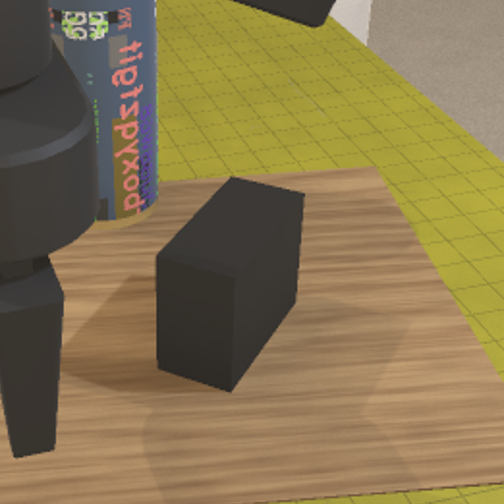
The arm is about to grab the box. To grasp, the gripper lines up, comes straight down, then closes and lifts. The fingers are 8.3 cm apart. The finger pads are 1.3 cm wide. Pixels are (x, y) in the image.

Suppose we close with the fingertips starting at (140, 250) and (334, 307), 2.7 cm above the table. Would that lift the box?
Yes.
